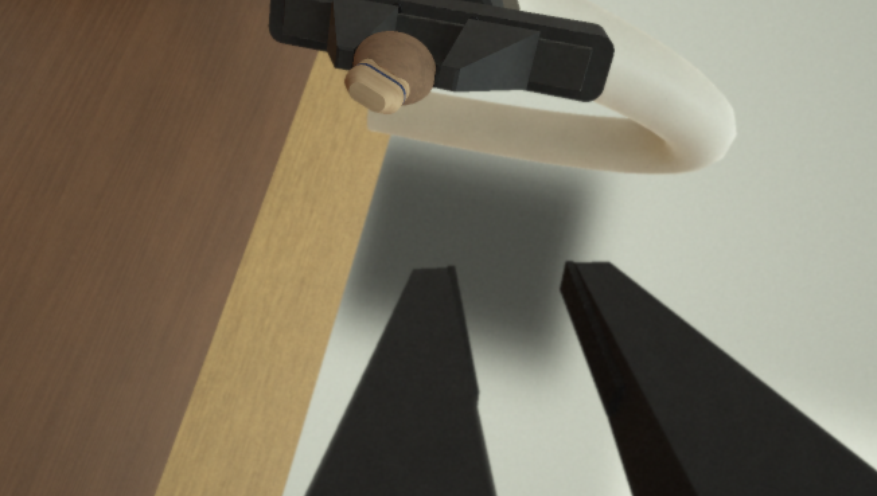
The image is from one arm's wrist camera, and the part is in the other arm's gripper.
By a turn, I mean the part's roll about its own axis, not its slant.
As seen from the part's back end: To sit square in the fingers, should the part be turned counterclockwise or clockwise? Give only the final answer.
Clockwise
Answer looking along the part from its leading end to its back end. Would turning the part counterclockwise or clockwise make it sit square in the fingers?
Counterclockwise
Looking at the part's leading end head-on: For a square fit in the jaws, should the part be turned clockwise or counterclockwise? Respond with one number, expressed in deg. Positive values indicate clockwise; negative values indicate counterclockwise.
-21
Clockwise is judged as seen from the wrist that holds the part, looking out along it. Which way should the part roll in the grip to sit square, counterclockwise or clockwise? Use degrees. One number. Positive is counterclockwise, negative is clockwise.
-21
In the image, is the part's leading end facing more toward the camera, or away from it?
Toward
